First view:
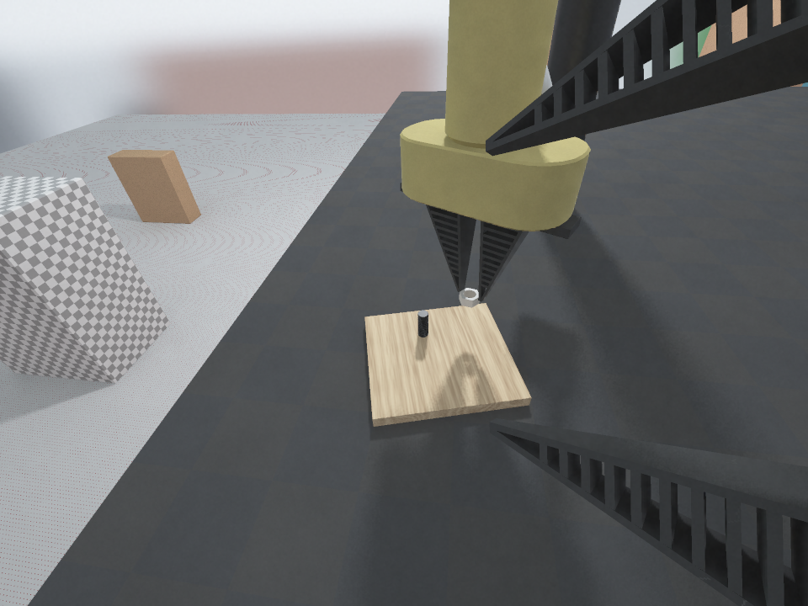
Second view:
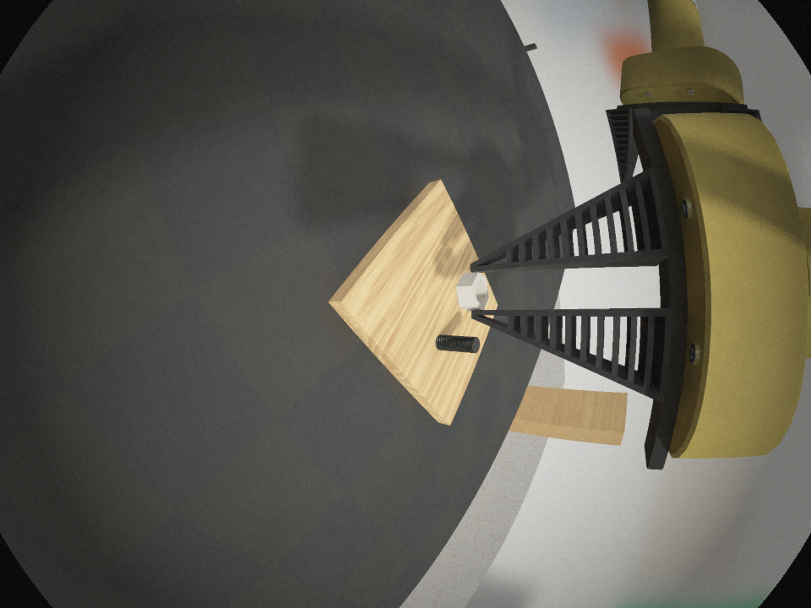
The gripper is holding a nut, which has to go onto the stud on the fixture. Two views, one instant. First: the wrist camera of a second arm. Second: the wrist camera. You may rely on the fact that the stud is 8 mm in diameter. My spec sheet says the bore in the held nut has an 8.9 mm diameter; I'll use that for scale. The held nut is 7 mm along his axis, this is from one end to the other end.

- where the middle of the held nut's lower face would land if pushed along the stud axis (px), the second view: (449, 293)
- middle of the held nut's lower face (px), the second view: (464, 292)
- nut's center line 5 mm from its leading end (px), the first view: (469, 296)
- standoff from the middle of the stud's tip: 6.7 mm
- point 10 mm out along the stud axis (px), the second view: (496, 346)
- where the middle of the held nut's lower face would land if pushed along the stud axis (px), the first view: (468, 308)
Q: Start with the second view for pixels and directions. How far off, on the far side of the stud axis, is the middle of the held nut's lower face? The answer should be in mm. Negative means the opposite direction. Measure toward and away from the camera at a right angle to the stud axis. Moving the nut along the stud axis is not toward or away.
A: -24.9
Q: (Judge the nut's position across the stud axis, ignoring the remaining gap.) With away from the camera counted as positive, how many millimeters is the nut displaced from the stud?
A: -24.9 mm
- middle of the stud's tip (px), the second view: (476, 345)
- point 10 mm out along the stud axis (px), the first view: (423, 302)
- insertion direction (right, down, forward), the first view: [0.03, 0.77, 0.64]
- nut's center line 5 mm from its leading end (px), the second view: (476, 291)
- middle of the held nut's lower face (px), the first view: (469, 301)
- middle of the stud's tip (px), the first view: (423, 313)
